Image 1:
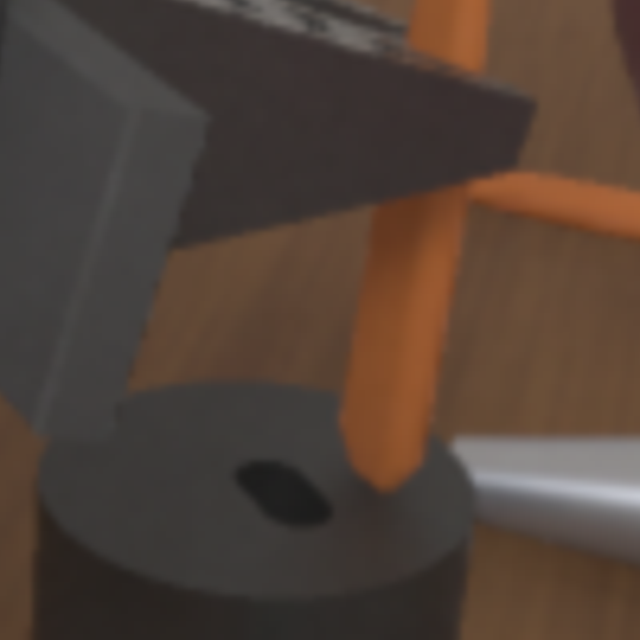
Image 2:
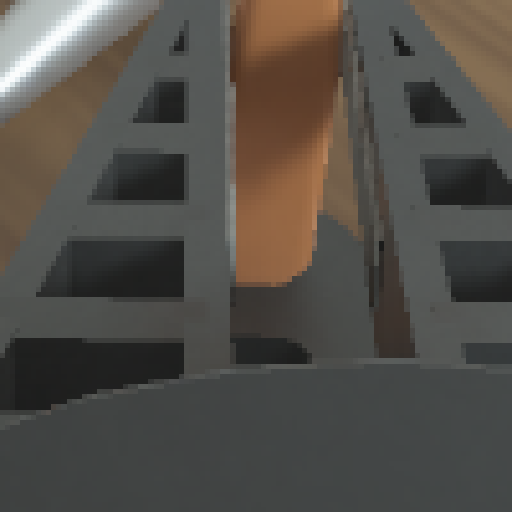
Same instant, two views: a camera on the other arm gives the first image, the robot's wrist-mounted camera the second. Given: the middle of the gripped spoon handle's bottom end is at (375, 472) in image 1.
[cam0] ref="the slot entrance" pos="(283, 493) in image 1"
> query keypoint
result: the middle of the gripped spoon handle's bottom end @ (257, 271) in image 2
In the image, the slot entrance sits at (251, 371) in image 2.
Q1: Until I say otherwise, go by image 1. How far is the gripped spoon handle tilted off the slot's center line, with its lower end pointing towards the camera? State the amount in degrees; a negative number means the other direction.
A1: -0.5

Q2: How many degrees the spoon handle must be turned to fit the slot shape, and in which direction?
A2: 4.4° clockwise

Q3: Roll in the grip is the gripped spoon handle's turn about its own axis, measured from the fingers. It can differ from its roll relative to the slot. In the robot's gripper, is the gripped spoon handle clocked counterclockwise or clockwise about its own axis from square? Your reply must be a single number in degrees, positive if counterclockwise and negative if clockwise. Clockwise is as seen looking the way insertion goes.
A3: 0.0

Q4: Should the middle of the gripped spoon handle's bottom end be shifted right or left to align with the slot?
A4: left

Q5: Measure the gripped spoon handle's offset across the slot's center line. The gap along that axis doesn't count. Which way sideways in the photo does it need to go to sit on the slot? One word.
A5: left

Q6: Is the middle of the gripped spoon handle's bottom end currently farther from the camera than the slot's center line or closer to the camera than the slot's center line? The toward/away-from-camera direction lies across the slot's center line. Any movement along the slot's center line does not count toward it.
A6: farther

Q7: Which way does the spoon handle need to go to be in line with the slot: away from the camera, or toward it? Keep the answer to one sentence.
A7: It needs to go toward the camera.

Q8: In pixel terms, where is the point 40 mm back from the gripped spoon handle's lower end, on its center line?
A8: (436, 105)

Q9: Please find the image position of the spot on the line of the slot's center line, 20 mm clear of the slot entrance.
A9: (299, 312)

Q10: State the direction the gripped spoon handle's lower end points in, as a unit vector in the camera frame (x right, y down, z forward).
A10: [-0.11, 0.96, 0.27]

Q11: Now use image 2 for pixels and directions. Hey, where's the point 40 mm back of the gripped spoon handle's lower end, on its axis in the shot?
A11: (285, 39)

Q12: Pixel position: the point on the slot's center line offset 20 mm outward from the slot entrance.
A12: (256, 273)

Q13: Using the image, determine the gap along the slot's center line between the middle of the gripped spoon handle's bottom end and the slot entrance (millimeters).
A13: 1 mm

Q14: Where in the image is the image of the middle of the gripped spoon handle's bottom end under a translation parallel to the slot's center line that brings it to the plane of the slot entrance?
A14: (257, 274)

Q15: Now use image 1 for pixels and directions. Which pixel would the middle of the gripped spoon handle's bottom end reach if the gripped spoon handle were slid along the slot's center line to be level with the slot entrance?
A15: (374, 478)
